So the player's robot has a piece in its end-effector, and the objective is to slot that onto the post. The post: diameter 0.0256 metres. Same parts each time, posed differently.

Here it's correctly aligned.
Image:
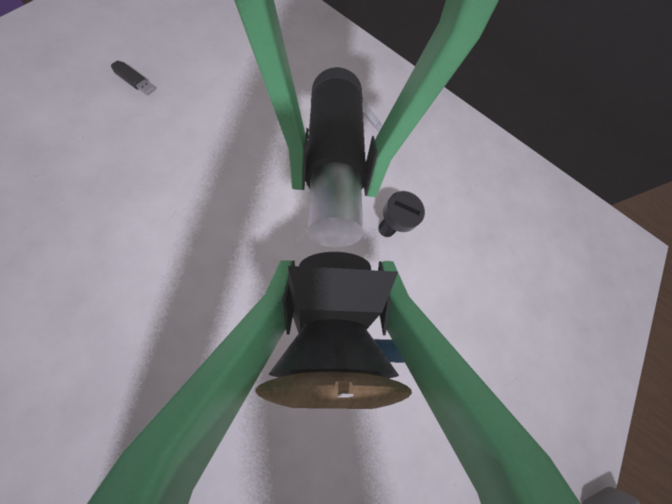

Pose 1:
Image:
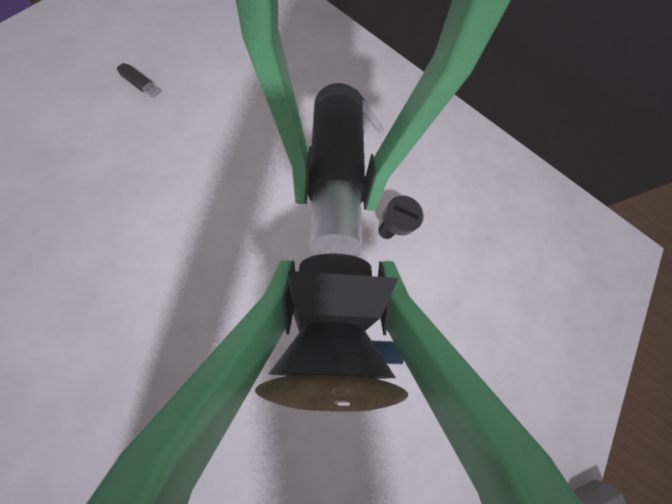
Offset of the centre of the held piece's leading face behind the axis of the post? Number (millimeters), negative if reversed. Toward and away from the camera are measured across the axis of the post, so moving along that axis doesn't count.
-12
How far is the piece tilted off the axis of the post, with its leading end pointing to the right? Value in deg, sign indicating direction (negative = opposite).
1
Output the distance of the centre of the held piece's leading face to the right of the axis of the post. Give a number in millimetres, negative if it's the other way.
0
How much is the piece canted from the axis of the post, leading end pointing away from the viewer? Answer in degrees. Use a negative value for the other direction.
-2
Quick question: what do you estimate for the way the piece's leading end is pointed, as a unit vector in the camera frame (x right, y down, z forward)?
[0.03, -0.91, 0.42]

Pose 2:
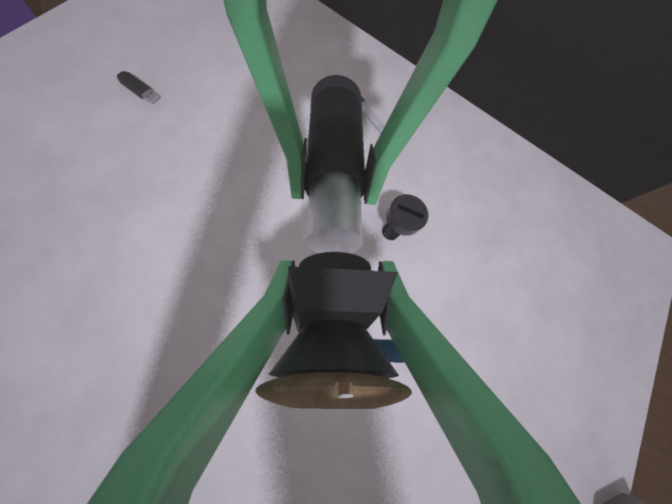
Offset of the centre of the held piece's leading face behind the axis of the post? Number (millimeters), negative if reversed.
-2
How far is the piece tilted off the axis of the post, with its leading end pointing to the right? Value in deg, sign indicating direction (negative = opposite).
0
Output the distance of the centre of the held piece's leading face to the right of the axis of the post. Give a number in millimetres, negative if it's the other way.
0
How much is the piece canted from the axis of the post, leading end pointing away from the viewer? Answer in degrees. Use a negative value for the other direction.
0
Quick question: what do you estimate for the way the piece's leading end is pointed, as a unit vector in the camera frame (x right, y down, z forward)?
[0.01, -0.88, 0.47]

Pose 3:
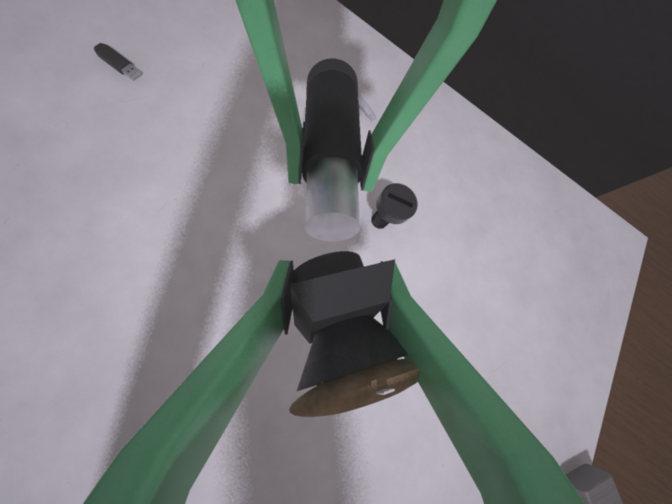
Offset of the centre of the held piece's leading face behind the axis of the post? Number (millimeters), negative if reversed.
-1
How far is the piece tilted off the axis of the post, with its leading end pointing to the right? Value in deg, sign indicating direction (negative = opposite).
-16
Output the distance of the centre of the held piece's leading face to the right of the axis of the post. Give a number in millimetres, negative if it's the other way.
-3
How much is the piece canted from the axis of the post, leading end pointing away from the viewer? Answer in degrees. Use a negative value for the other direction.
-1
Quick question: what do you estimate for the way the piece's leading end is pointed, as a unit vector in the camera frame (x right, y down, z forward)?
[-0.29, -0.87, 0.40]

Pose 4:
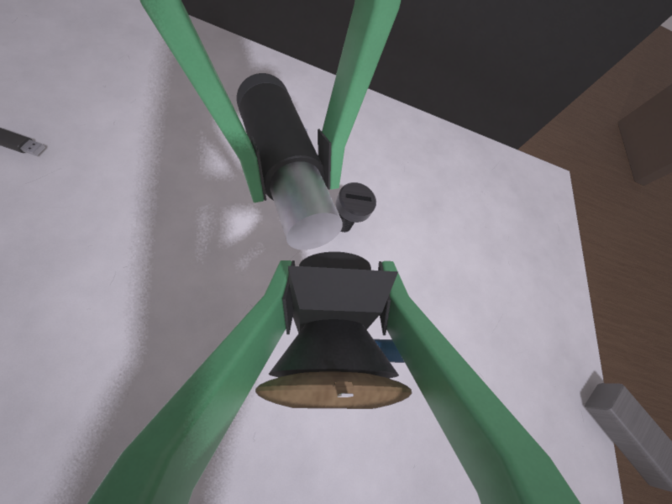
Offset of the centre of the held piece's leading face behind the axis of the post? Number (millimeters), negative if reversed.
5
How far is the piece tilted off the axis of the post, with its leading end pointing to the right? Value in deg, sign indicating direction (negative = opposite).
20
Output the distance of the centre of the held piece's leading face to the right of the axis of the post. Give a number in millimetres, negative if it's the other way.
2
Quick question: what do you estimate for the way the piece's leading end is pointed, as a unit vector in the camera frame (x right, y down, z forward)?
[0.01, -0.88, 0.47]

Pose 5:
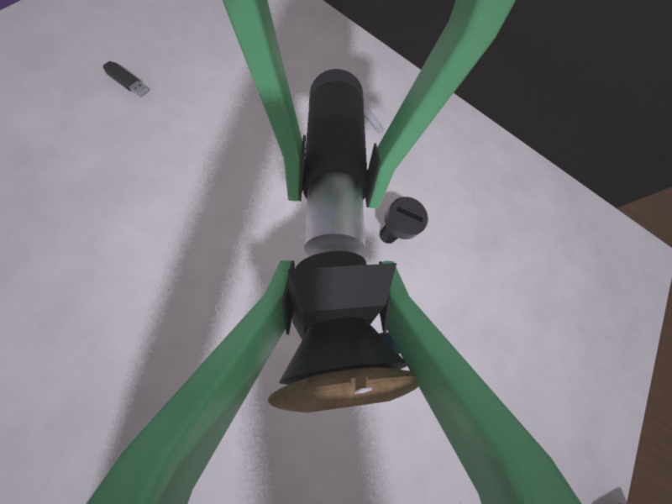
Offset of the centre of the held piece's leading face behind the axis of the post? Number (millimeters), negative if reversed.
6
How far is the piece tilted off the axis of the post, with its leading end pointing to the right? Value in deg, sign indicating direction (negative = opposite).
-7
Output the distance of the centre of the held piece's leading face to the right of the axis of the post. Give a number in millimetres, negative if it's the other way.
-2
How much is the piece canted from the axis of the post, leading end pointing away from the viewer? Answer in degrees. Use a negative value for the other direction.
1
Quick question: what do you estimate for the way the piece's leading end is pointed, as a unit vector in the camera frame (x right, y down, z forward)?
[-0.12, -0.87, 0.48]
